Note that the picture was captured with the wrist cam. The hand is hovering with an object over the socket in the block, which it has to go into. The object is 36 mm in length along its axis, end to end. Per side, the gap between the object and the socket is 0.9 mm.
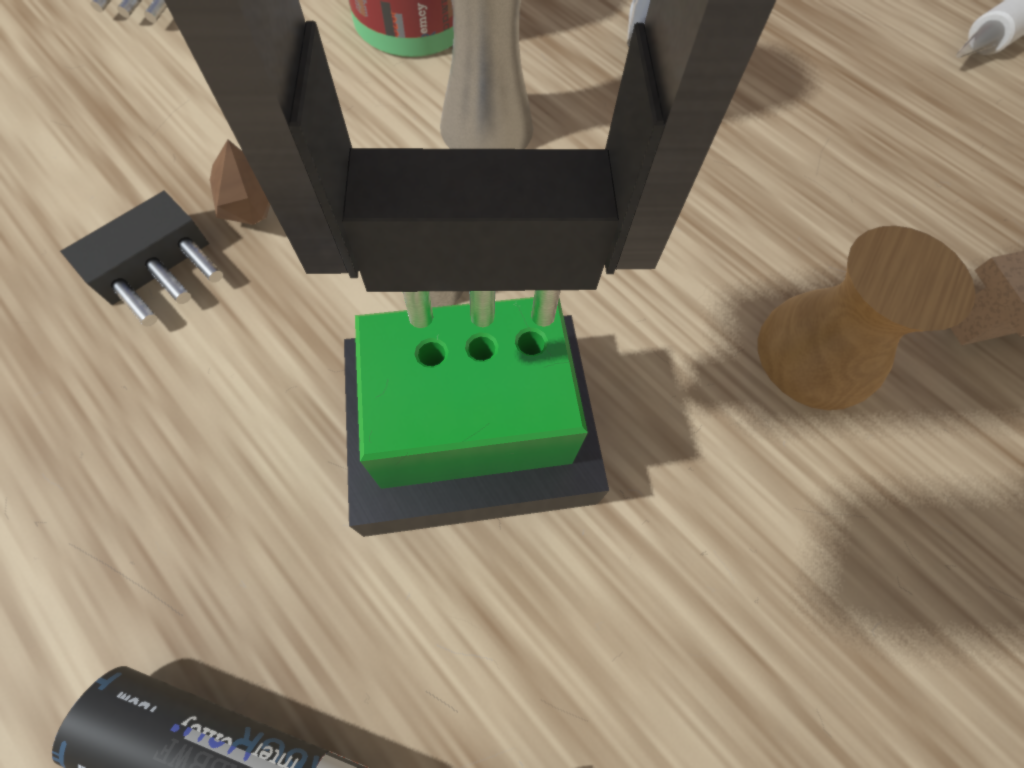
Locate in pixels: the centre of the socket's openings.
x=481, y=347

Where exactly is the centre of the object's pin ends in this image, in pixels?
x=482, y=316

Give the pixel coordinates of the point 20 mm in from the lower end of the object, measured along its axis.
x=482, y=254

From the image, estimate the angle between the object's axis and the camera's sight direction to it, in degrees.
31°

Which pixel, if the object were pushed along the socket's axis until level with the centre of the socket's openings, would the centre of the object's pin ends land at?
x=483, y=367

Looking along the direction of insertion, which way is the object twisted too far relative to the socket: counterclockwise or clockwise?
clockwise

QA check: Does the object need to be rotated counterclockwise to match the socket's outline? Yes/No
Yes

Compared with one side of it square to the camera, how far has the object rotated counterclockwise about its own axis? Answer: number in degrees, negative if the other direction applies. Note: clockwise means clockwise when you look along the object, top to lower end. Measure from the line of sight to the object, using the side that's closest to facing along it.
1

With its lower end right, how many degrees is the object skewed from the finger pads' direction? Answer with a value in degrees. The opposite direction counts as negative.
-1

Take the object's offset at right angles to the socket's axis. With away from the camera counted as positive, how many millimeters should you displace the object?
5.4 mm

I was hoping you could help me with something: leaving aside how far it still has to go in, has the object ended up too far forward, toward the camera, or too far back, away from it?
forward

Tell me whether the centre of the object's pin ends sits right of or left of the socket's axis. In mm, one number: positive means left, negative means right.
-0.3
